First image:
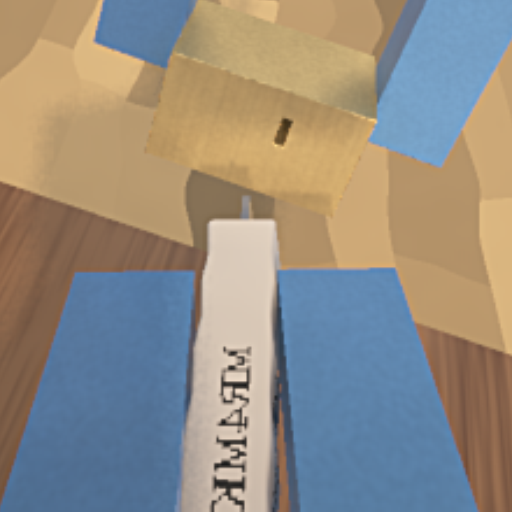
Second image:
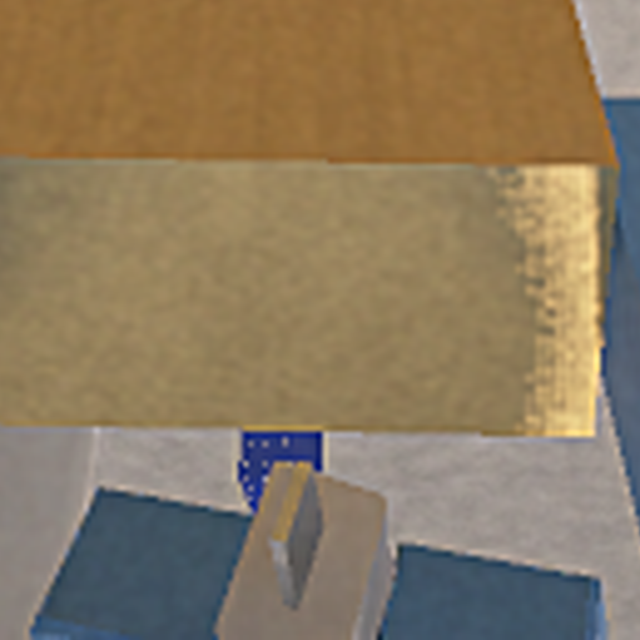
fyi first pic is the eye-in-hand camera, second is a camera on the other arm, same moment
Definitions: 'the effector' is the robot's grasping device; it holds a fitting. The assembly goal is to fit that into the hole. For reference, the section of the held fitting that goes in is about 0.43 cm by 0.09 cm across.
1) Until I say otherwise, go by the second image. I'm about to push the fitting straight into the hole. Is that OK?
No. Tilt the fitting's back end 7.6 degrees to the left and 2.7 degrees nearer to the camera, pivoting on its leading end. Roll it 20.7 degrees clockwise, as seen from its back end. Shift the fitting 2.5 mm to the right. Then slide it straight in.
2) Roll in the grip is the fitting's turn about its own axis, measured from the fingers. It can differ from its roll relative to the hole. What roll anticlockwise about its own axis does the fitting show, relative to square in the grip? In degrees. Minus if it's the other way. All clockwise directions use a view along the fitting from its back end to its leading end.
+5.9
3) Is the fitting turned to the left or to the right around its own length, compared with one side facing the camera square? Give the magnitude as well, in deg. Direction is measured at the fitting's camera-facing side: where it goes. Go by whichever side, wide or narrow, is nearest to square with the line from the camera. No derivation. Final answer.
Left, 33.4 degrees
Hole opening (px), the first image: (282, 132)
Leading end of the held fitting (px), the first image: (248, 207)
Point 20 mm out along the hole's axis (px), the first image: (261, 251)
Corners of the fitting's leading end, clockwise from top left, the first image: (242, 195), (249, 195), (253, 220), (246, 220)
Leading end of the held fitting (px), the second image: (291, 501)
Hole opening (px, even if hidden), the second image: (342, 293)
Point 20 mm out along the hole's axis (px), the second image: (336, 563)
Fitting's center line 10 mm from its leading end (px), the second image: (314, 615)
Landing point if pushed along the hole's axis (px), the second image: (292, 294)
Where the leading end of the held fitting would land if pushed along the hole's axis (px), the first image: (265, 126)
